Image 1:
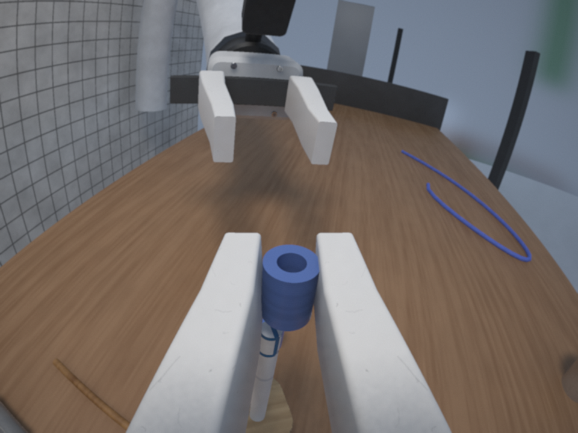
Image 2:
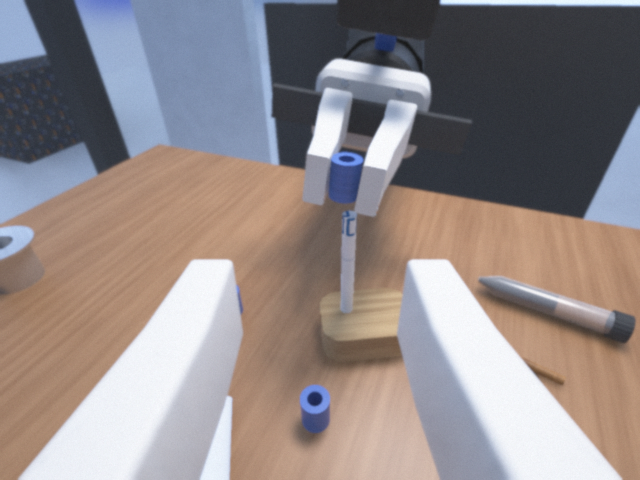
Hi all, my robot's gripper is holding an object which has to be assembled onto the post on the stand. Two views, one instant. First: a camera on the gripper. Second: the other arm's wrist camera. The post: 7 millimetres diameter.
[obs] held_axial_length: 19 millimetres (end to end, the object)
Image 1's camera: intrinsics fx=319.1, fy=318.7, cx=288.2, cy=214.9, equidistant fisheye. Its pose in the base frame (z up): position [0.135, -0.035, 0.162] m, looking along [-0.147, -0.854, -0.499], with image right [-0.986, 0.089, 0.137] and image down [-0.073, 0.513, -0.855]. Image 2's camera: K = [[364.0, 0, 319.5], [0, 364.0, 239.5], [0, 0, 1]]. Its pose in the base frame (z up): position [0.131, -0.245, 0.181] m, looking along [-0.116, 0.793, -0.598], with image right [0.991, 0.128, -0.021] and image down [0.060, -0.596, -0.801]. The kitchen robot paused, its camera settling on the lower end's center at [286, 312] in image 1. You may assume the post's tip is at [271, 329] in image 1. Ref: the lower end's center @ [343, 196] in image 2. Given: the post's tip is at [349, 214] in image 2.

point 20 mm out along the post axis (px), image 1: [279, 281]
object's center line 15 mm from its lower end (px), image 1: [290, 273]
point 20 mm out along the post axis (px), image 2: [350, 177]
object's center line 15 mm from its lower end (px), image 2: [346, 166]
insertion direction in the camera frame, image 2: [0.02, 0.80, 0.60]
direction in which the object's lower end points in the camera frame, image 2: [-0.04, 0.81, 0.58]
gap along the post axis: 9.3 mm
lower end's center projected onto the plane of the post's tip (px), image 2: [343, 212]
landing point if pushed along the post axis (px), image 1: [282, 332]
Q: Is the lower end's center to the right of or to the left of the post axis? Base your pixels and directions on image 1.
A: right
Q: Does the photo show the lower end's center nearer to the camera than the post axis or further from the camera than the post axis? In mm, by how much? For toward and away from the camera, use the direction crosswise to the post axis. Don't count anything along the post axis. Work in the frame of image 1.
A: nearer, 0.5 mm
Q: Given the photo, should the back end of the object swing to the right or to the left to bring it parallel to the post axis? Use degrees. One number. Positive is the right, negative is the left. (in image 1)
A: 3
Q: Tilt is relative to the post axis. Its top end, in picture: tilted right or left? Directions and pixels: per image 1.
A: left
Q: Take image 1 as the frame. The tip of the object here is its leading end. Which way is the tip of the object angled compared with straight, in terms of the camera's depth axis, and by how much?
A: Away from the camera, 2°
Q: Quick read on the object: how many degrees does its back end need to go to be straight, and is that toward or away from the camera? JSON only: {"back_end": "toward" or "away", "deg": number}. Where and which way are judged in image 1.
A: {"back_end": "away", "deg": 2}
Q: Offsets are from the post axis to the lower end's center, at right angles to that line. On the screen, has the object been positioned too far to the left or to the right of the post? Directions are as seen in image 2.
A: It has been positioned too far to the left.
